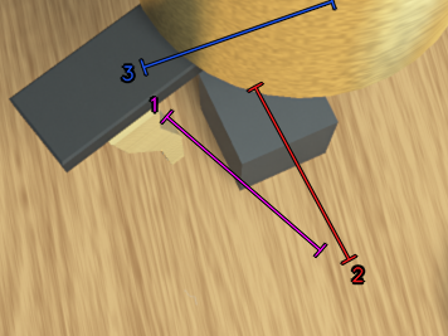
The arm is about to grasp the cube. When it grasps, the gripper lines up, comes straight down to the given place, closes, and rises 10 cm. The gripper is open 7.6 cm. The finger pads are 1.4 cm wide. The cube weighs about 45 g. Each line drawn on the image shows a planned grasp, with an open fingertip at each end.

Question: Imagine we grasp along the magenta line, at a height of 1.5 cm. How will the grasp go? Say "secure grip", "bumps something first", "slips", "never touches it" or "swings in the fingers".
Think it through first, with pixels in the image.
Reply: Open fingertips: [166, 116] and [320, 250]
Way in: clear.
The fingers overlap it by 2.2 cm from their tips.
They meet a corner or a slope.
That's too steep for friction to hold.
Answer: slips
